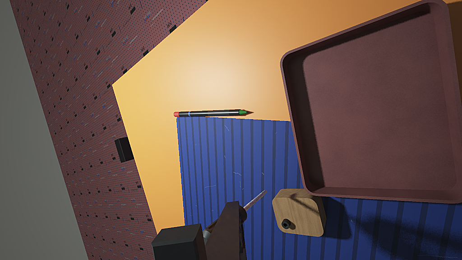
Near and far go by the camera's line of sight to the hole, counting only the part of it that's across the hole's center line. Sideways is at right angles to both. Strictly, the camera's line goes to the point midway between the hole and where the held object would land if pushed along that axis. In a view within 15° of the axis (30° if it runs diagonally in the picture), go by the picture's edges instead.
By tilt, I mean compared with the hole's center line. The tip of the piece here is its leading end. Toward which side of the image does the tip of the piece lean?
Right

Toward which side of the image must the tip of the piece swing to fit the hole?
Left

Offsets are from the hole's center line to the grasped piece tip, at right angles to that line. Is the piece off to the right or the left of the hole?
It's off to the left.

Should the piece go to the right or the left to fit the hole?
It should go to the right.

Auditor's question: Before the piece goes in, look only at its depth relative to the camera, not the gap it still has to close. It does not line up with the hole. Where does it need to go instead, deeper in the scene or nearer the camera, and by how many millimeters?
Deeper in the scene, 26.9 mm

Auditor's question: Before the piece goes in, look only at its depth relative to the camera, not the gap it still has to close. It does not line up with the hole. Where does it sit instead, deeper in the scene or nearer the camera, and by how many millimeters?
Nearer the camera, 26.9 mm
